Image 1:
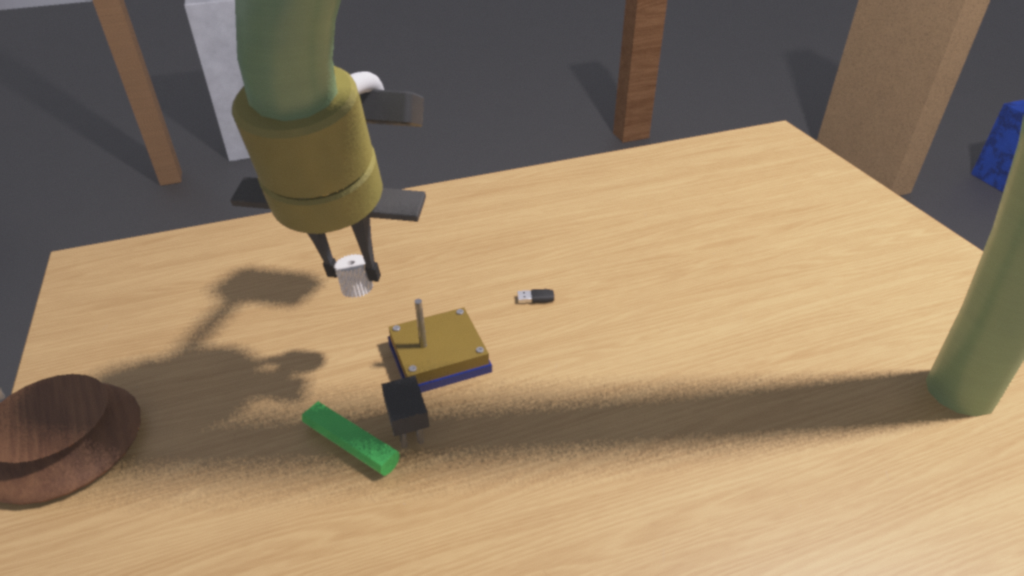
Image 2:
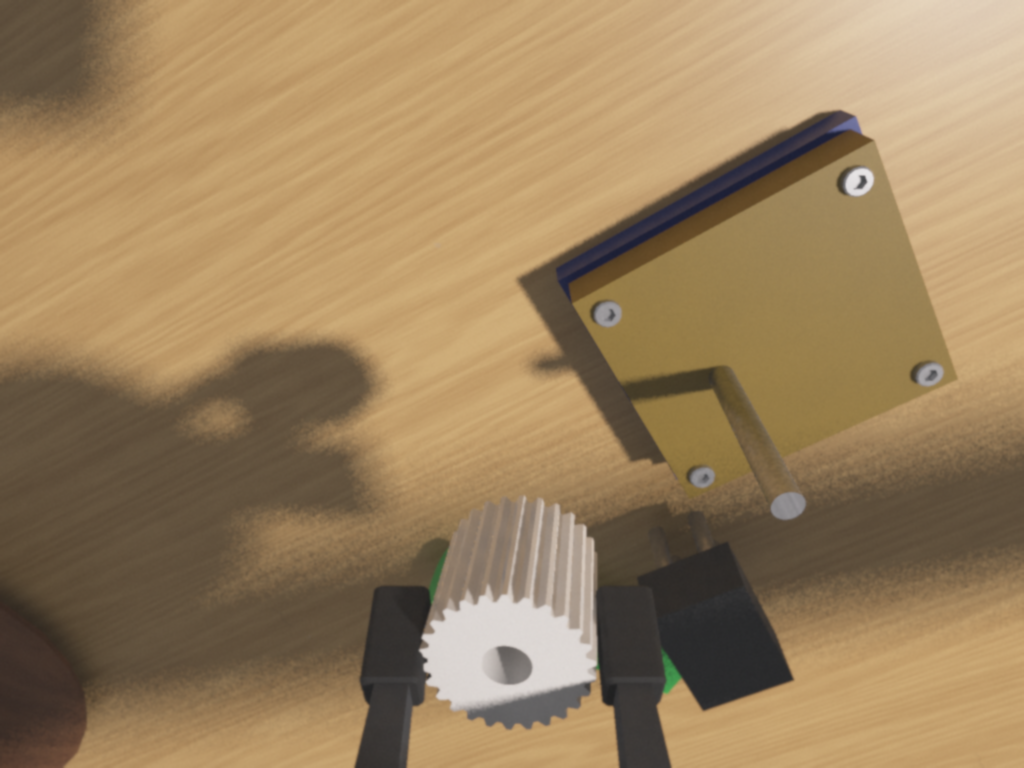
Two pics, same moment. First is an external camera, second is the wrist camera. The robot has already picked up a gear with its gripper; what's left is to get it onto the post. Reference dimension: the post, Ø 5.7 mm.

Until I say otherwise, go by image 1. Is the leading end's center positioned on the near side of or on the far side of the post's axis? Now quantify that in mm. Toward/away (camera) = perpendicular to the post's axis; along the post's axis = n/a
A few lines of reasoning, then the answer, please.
Image 1: leading end at (357, 288), post at (418, 301)
Image 2: leading end at (523, 557), post at (788, 506)
Let g be the gap along the axis, d the offset away from image 1's camera, and s the offset to the right in image 1
s ≈ -42.7 mm
In image 1 it looks 14.2 mm out along the axis: 0.77 g + 0.64 d + 0.03 s = 14.2
In image 2 it looks -8.6 mm out along the axis: 0.67 g - 0.73 d + 0.11 s = -8.6
Solving: g = 8.9 mm, d = 13.5 mm
Answer: Far side, 13.5 mm
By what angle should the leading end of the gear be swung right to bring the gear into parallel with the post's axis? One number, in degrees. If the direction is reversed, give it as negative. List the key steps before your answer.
Leading end at (357, 288)
20 mm back along its center line: (351, 266)
If it were straight, that would be at (353, 267)
The difference has a component of 2.0 px left
At about 1.41 px/mm, that's 2.0 / 1.41 = 1.4 mm
Its back end leans asin(1.4 / 20) = 4° that way, so its leading end points right
Answer: -4
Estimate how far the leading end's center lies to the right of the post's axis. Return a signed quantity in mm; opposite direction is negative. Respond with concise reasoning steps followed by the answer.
Leading end at (357, 288), post at (418, 301)
Gap along the axis ≈ 9.0 mm
Pushed straight on, it lands at (359, 298)
Its miss has a component of 57.9 px left
Scale that way ≈ 1.36 px/mm
Offset = 57.9 / 1.36 = 42.6 mm
Answer: -42.6
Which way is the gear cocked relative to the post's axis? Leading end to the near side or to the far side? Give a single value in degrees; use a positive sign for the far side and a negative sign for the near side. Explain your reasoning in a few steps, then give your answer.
Leading end at (357, 288)
20 mm back along its center line: (351, 266)
If it were straight, that would be at (353, 267)
The difference has a component of 1.8 px to the far side
At about 0.81 px/mm, that's 1.8 / 0.81 = 2.2 mm
Its back end leans asin(2.2 / 20) = 6° that way, so its leading end points to the near side
Answer: -6
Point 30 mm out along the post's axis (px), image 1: (414, 269)
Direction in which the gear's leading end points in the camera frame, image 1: [0.10, 0.83, 0.55]
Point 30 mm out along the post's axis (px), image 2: (861, 646)
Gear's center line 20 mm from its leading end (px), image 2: (509, 649)
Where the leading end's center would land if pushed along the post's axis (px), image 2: (522, 521)
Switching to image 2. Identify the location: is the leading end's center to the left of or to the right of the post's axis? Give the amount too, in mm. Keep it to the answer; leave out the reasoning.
Left, 43.8 mm
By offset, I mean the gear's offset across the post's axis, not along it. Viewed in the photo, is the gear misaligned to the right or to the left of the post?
Left
